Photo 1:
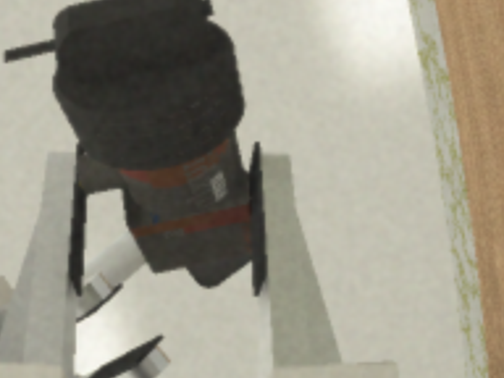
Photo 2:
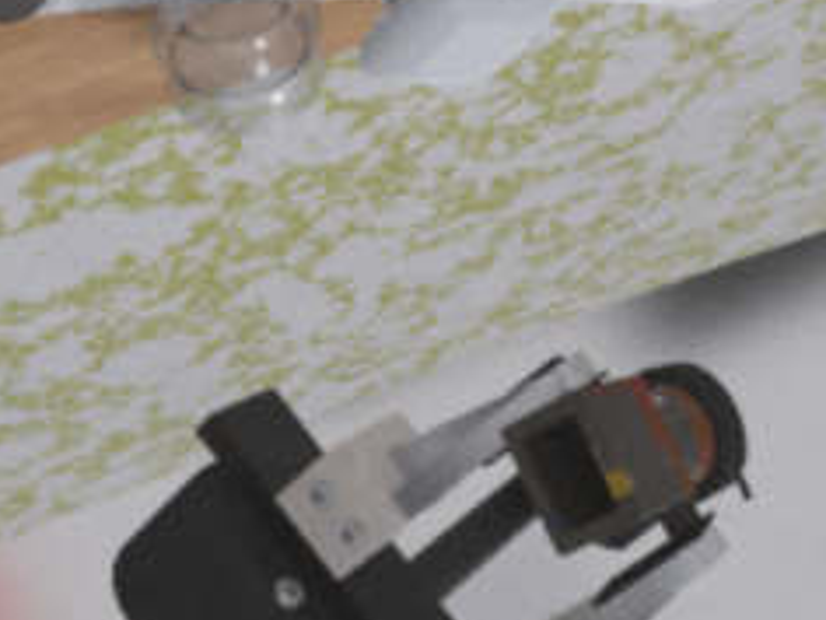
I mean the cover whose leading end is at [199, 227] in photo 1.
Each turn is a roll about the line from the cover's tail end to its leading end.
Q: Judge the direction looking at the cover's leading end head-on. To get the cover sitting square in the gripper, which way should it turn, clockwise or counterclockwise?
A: Counterclockwise

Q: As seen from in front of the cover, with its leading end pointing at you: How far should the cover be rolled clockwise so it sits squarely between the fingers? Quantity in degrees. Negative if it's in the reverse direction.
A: -9
